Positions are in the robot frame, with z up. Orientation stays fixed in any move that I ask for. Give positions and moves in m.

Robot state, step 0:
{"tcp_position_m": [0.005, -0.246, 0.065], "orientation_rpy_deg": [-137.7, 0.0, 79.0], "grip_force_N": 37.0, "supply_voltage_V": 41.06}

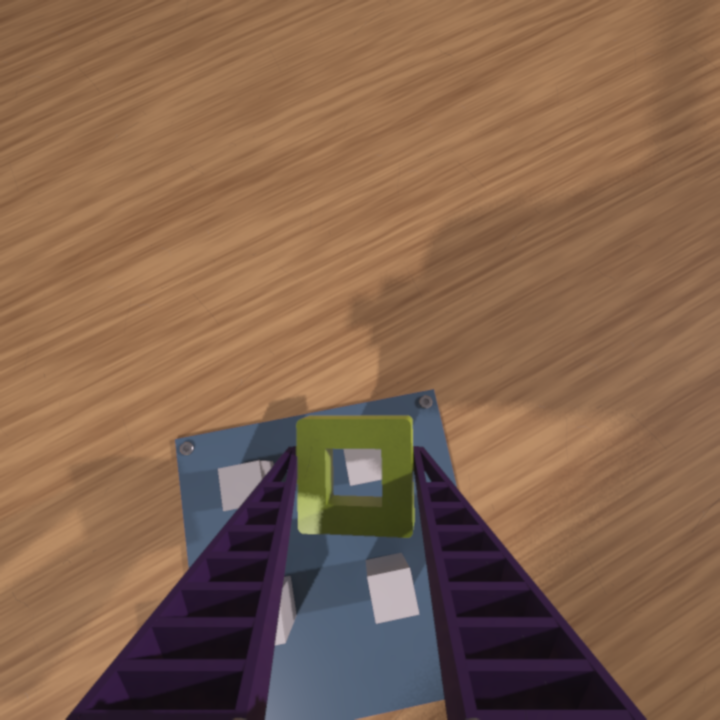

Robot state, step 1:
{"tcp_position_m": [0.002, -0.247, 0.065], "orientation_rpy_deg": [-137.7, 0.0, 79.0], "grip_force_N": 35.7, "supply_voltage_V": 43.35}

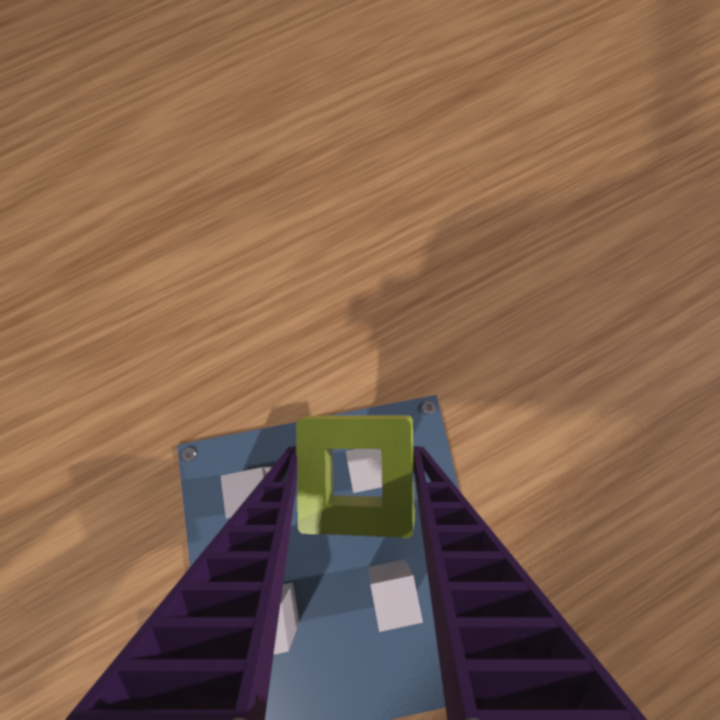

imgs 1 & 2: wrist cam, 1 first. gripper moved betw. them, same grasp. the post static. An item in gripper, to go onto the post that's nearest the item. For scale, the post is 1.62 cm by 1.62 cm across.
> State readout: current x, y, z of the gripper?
[0.002, -0.247, 0.065]

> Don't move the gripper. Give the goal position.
[0.002, -0.247, 0.065]
